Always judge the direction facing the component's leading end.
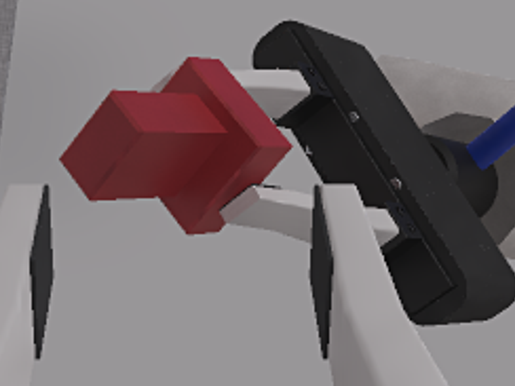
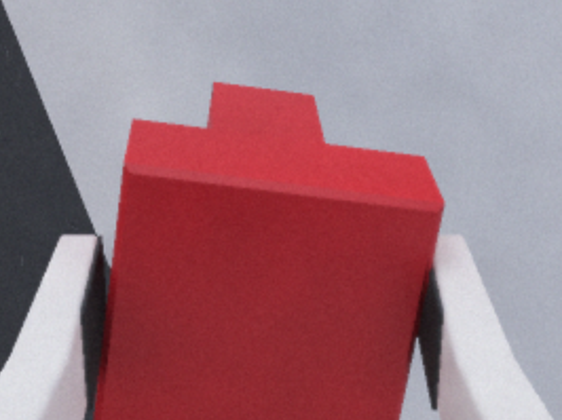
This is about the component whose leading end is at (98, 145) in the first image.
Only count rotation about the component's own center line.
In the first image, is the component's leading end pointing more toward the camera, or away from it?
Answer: Toward
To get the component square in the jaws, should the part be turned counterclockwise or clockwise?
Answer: Clockwise
